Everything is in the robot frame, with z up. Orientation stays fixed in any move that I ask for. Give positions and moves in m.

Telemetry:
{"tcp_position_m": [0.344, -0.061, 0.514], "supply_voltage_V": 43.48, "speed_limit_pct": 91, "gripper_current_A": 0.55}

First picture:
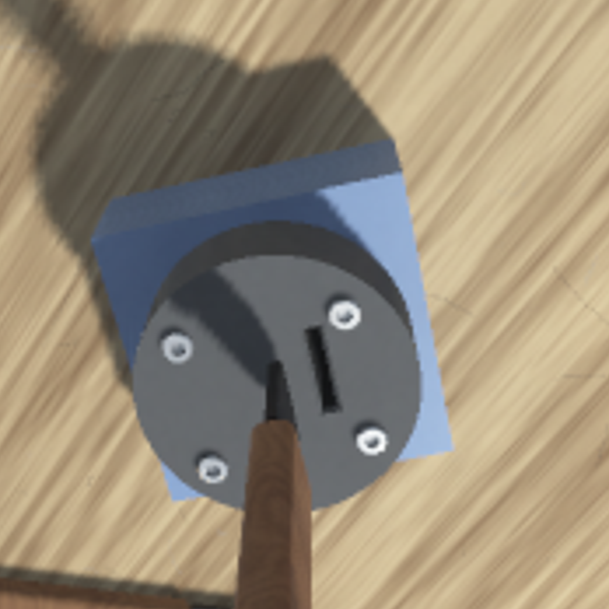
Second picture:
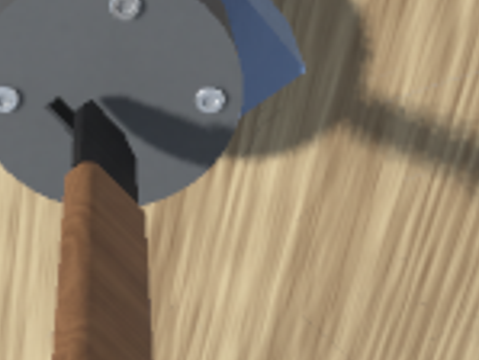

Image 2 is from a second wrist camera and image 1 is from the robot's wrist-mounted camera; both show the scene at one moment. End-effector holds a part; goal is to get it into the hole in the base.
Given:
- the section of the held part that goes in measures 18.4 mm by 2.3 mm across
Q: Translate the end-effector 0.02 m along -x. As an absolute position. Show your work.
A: Now at [0.344, -0.061, 0.514]
Move by [-0.020, 0.000, 0.000]
x: 0.344 - 0.020 = 0.324
y: -0.061 + 0.000 = -0.061
z: 0.514 + 0.000 = 0.514
Answer: [0.324, -0.061, 0.514]
